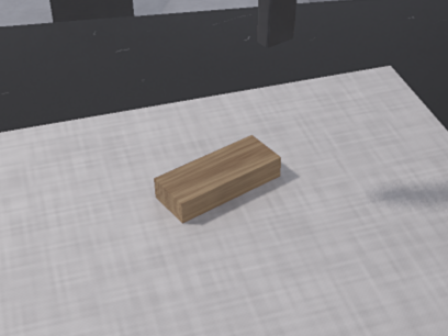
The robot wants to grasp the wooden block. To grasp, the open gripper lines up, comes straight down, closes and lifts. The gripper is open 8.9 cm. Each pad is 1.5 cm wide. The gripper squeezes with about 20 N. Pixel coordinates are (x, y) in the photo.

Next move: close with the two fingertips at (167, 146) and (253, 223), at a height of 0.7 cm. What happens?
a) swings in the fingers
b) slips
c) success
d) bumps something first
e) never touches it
c
